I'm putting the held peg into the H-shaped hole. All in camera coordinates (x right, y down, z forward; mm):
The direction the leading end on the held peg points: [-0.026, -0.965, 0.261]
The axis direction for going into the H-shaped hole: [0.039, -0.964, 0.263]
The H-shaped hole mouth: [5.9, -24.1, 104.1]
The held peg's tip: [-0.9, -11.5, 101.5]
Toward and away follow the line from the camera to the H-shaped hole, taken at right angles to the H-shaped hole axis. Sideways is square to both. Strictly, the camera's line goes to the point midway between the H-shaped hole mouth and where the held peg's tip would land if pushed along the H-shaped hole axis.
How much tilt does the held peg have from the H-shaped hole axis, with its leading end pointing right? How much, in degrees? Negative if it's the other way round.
-4

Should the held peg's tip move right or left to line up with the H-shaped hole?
right

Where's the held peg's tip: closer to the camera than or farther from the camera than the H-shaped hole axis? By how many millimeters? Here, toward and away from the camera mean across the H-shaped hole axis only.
farther, 1 mm
